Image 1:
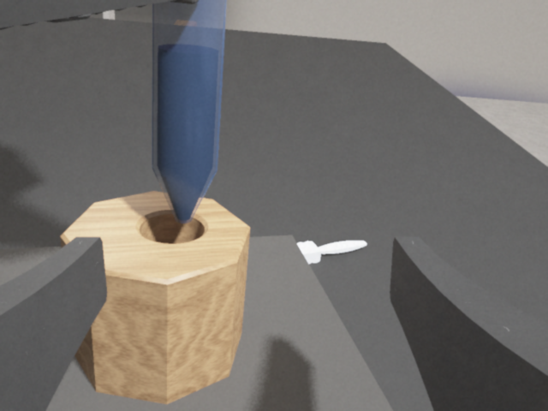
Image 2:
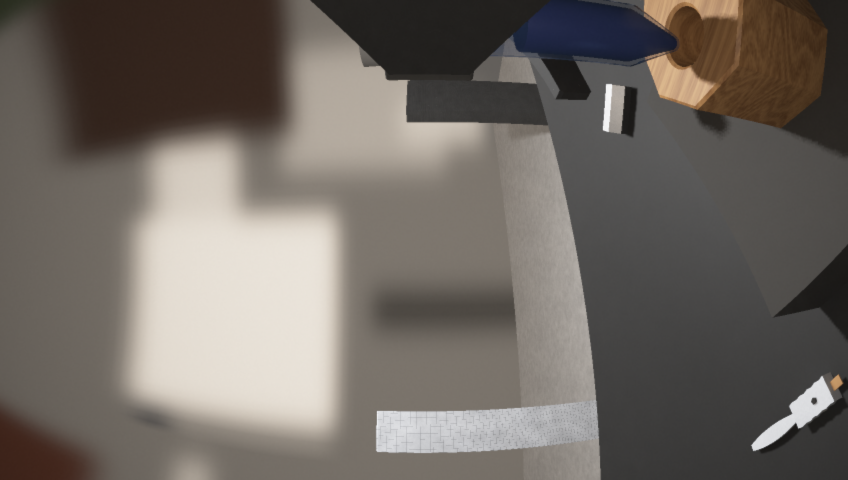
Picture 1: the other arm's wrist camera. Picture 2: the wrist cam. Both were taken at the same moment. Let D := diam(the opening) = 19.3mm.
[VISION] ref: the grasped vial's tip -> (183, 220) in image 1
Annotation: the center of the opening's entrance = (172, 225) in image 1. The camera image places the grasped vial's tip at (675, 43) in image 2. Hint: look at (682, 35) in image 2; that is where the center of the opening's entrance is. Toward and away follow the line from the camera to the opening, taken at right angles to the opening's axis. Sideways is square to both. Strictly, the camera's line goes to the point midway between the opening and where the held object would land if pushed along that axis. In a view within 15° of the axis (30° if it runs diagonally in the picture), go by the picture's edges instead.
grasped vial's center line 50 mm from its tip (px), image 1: (188, 48)
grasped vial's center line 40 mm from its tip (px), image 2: (555, 25)
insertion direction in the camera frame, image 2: [1.00, 0.00, 0.00]
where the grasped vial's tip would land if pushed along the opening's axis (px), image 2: (679, 44)
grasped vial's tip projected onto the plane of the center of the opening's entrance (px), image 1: (183, 225)

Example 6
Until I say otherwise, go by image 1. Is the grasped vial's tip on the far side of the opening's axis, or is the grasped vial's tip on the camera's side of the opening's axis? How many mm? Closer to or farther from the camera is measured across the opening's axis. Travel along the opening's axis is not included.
far side, 0.4 mm

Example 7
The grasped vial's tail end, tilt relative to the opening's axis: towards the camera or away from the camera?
away
